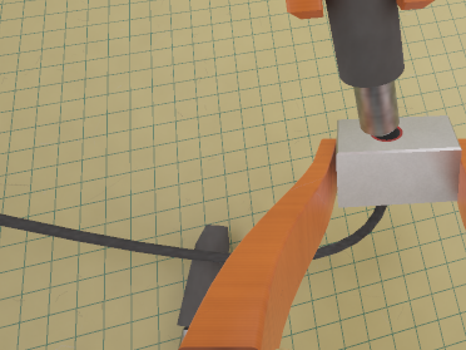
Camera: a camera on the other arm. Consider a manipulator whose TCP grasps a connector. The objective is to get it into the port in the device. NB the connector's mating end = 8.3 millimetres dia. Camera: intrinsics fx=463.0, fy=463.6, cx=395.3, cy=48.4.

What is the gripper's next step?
Swing the connector's back end 7.0 degrees right and 4.9 degrees farther from the camera, pivoting on its leading end. Shift the connector 1.5 mm right and 42.0 mm farther from the camera. Then slide it straight in.

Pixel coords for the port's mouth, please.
[386, 132]

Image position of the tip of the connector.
[380, 127]

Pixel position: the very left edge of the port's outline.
[372, 132]

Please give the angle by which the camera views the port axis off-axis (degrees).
57.3

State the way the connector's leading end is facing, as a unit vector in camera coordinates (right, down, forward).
[0.10, 0.88, 0.46]

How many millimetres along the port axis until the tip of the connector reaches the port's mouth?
28.2 mm

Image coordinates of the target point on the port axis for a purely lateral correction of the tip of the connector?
[387, 50]

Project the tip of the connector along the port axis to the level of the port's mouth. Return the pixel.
[380, 231]

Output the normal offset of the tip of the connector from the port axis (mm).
42.1
